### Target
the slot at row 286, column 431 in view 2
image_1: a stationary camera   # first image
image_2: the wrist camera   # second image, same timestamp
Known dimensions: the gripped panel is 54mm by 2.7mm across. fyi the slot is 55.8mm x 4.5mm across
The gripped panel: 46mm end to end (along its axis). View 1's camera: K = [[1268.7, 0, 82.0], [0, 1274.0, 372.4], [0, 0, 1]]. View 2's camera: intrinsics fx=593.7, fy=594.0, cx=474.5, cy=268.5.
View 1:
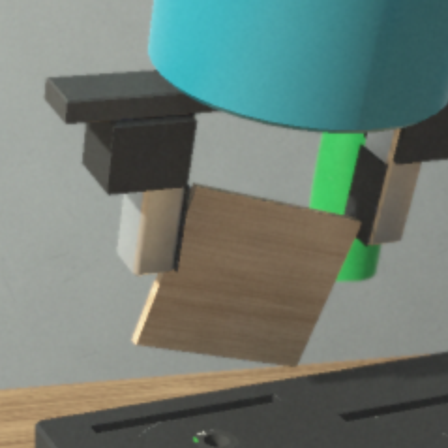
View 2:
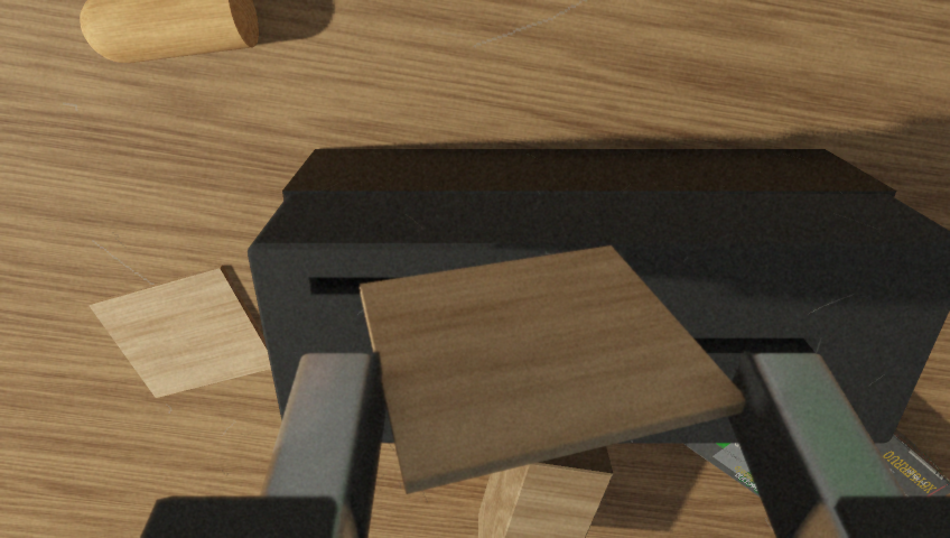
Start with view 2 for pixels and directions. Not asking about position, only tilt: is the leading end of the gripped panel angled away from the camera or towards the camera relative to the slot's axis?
Towards

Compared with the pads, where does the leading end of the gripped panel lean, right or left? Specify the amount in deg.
Left, 16 degrees

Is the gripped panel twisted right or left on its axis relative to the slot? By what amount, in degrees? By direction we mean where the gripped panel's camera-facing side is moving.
0 degrees

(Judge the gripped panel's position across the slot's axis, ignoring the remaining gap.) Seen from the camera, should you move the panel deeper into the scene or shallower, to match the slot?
Deeper

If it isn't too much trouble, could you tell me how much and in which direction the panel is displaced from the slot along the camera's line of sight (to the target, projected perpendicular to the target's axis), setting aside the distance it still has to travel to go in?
11.1 mm toward the camera
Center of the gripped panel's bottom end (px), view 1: x=216, y=354
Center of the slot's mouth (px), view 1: x=187, y=412
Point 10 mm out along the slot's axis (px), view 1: x=189, y=379
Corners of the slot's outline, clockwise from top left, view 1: x=89, y=425, x=273, y=393, x=281, y=400, x=96, y=432
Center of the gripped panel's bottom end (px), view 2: x=491, y=268
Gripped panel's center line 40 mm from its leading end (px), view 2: x=570, y=412
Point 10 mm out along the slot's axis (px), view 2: x=428, y=309
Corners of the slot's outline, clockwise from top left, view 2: x=309, y=277, x=552, y=277, x=551, y=294, x=312, y=294
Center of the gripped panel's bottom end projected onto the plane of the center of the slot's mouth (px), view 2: x=490, y=245
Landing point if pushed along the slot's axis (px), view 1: x=214, y=389
